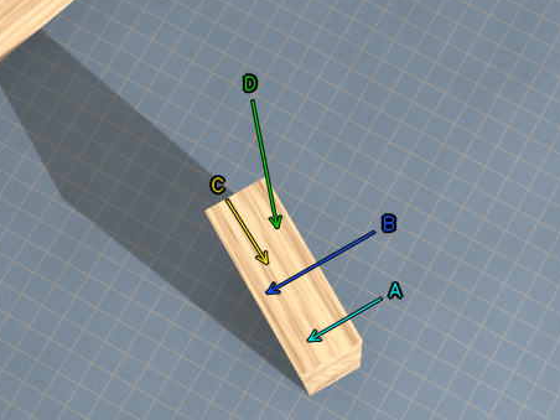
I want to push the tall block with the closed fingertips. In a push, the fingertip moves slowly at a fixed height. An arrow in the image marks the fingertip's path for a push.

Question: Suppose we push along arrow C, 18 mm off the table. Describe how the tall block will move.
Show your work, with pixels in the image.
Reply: The push goes from (227, 200) to (266, 263).
In the image, it goes mostly down.
The center of mass is at (290, 296). Projected to the push's height, it's at (294, 308).
The push's line passes through the center of mass.
Pushing down, through the center of mass, slides it with almost no turn.
Answer: It slides along with almost no turn.
